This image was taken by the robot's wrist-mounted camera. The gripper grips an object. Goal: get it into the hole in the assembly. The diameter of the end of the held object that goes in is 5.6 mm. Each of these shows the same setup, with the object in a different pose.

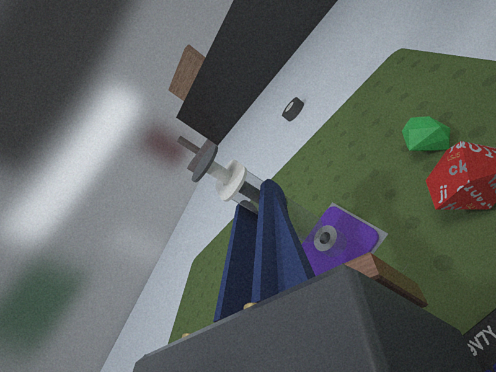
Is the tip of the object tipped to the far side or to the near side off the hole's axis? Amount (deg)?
0°
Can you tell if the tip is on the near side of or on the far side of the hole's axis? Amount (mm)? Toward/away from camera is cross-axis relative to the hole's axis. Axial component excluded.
0.0 mm
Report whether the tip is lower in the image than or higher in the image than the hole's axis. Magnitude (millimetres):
0.0 mm
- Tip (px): [323, 237]
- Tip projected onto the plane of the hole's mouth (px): [324, 237]

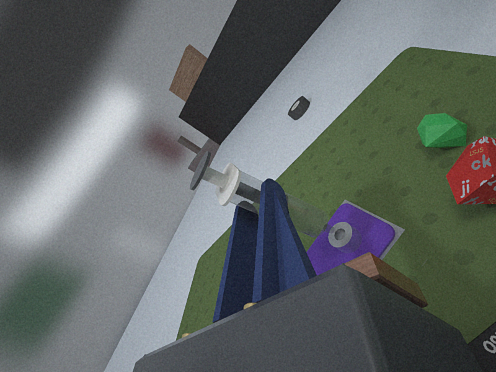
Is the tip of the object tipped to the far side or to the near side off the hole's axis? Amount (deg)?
3° to the near side
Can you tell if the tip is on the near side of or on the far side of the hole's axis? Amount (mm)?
0.9 mm to the near side
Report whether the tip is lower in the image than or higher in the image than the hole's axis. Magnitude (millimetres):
0.6 mm lower
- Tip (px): [331, 230]
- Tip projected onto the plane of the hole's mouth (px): [340, 235]
